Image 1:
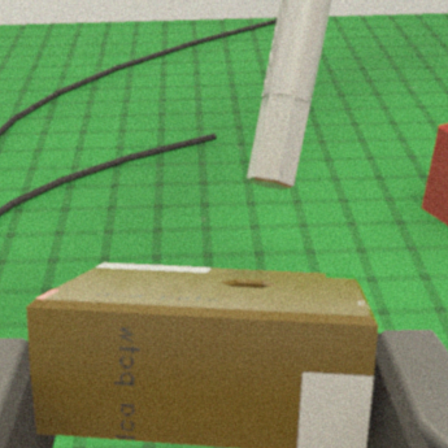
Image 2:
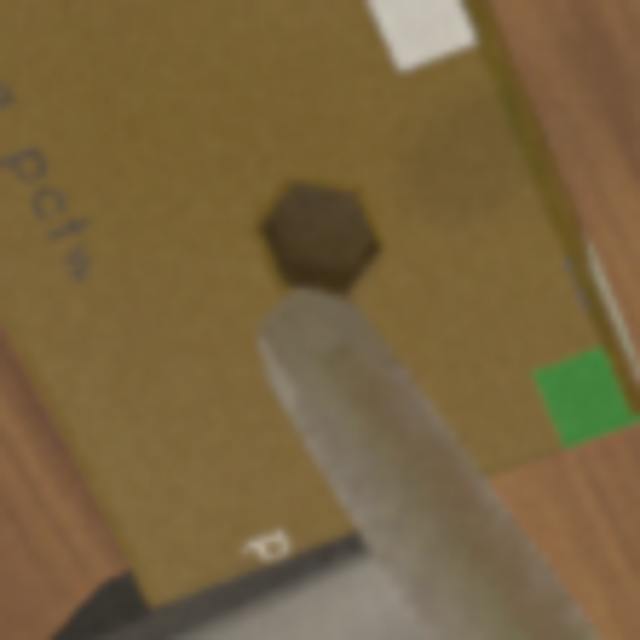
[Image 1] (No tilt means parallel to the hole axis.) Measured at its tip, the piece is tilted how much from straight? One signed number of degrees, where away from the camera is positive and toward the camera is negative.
-10.5°
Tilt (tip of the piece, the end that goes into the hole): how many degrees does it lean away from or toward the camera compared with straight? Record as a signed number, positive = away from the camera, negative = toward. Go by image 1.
-10.5°
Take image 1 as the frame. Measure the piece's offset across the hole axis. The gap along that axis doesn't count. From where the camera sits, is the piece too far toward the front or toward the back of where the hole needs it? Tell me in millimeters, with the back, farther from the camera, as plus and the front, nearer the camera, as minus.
-1.1 mm
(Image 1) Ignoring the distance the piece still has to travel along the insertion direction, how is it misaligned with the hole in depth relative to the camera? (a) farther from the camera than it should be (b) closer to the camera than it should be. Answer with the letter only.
b
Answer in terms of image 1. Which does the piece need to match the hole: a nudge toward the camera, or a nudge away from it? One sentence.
It needs a nudge away from the camera.
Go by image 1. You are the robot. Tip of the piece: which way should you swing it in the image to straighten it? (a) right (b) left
a
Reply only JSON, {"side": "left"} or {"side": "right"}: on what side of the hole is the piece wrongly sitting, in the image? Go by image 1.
{"side": "right"}
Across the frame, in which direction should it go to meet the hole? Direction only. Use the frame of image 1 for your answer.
left
